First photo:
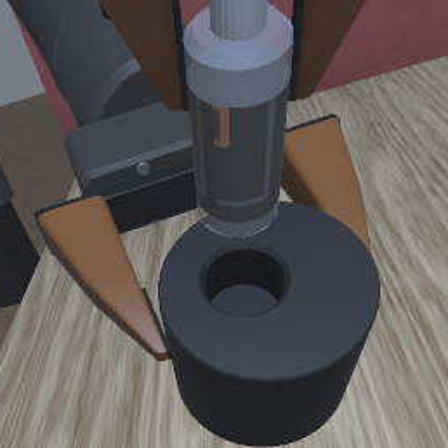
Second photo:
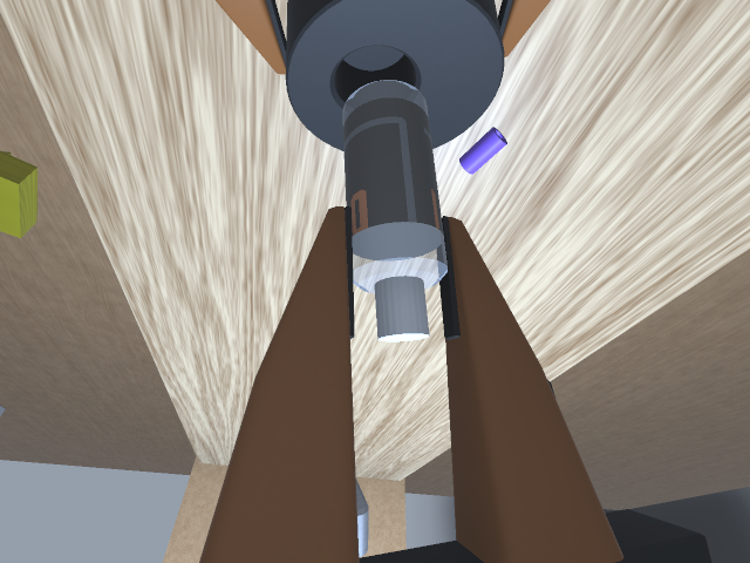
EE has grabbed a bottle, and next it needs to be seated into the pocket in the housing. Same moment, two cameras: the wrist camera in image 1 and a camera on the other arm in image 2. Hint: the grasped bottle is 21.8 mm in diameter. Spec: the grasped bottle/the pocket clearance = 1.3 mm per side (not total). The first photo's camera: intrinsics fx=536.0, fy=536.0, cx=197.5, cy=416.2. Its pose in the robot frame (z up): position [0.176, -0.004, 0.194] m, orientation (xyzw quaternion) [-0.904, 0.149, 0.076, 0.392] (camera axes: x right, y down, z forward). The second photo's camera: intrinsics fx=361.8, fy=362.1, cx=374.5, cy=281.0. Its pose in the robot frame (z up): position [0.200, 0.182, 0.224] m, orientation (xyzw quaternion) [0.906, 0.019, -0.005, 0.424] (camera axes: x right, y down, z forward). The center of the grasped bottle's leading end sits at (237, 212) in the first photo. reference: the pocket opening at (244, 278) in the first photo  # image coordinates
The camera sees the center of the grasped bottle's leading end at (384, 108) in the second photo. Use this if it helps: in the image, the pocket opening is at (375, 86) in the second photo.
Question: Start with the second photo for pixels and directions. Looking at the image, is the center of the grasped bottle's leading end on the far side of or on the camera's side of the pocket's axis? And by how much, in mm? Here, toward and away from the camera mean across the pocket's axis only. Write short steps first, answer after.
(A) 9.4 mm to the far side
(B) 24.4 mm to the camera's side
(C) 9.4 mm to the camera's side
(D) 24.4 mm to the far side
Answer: The second photo: leading end at (384, 108), pocket at (375, 86)
The first photo: leading end at (237, 212), pocket at (244, 278)
Let g be the gap along the axis, d the offset away from the second photo's camera, and s the offset to the right in the second photo
s ≈ 2.0 mm
In the second photo it looks 5.3 mm out along the axis: 0.71 g + 0.7 d - 0.01 s = 5.3
In the first photo it looks 17.8 mm out along the axis: 0.62 g - 0.72 d + 0.33 s = 17.8
Solving: g = 16.7 mm, d = -9.4 mm
=> C
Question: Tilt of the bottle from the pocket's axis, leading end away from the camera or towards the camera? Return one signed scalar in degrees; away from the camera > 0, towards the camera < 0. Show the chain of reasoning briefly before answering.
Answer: If it were straight, the bottle would be seen about 48° from end-on
It's seen about 47° from end-on
Its tail end leans 48 - 47 = 1° towards the camera, so its leading end points away from the camera
=> 1
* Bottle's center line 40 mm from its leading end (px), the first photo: (238, 65)
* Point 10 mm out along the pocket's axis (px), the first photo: (244, 255)
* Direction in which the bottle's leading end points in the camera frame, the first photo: [0.07, 0.42, 0.91]
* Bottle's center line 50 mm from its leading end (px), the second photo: (399, 293)
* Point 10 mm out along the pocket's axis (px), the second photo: (377, 113)
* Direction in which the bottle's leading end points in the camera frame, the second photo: [-0.06, -0.95, 0.30]
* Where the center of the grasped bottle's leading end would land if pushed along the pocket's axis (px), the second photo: (380, 58)
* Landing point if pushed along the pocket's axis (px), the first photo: (237, 253)
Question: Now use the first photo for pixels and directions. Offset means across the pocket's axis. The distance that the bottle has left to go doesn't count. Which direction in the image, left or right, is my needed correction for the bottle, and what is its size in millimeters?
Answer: Right, 2.0 mm
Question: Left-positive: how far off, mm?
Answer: 2.0 mm
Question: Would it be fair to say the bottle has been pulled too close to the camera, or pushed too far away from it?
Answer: pushed
